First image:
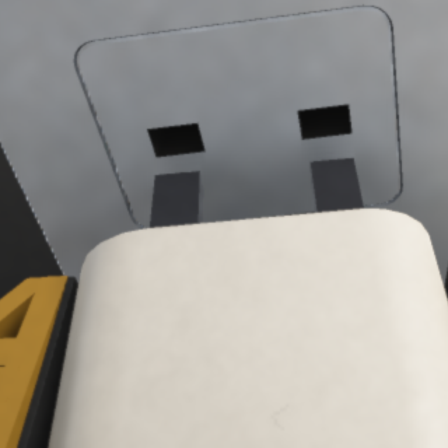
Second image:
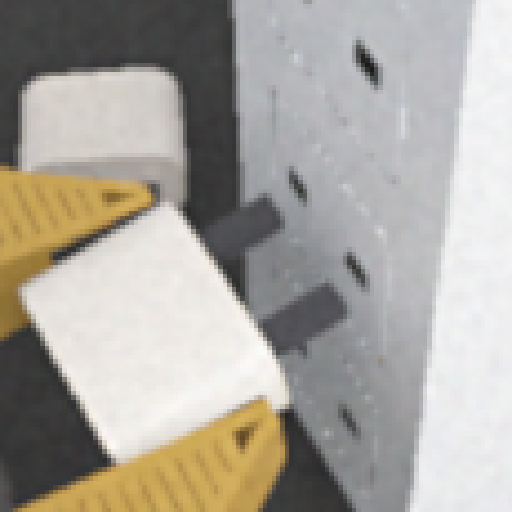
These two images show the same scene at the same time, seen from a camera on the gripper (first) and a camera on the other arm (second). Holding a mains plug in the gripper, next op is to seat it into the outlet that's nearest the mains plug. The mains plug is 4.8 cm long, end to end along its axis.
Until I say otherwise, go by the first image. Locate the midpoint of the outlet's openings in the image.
(250, 131)

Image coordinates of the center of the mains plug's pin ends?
(256, 172)

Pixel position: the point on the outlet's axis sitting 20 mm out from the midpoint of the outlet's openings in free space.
(242, 225)

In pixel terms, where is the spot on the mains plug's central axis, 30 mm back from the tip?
(267, 377)

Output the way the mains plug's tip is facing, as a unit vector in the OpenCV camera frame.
[-0.11, -0.68, 0.72]

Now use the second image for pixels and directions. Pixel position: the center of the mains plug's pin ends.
(307, 252)

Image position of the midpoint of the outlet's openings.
(326, 227)

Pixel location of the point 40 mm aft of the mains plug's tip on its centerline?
(116, 367)

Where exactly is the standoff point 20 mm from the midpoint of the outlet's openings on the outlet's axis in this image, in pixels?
(225, 267)

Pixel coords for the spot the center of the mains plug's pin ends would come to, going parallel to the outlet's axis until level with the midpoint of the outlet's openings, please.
(326, 244)

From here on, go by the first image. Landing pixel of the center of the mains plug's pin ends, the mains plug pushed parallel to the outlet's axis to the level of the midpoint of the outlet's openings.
(257, 156)

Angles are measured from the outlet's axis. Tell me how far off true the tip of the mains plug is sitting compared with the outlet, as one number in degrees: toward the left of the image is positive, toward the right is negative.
5°

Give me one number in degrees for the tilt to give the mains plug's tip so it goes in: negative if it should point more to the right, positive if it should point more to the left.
-5°

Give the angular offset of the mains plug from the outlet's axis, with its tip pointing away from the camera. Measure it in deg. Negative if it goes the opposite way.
-10

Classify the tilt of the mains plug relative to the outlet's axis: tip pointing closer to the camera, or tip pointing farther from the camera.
Closer

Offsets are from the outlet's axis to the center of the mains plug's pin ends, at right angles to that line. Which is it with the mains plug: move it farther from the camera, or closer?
Move it closer to the camera, 4.5 mm.

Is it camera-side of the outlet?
No.

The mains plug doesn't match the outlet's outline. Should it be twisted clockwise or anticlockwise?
anticlockwise

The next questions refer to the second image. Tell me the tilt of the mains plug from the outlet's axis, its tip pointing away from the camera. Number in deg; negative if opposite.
-8

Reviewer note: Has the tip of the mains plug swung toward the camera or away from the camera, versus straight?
The tip has swung 8° toward the camera.

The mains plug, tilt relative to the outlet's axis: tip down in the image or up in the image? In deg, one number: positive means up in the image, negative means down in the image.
9

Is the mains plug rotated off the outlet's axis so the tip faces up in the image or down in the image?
Up
